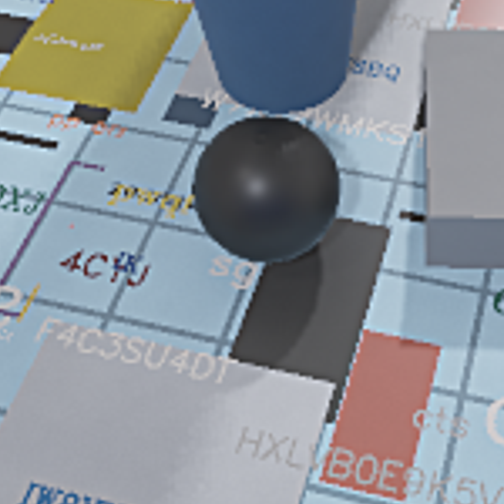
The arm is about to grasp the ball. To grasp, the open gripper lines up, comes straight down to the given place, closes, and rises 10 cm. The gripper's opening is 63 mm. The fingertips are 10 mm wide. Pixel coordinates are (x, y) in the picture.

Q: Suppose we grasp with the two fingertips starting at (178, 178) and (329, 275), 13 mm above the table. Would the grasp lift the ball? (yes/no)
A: yes
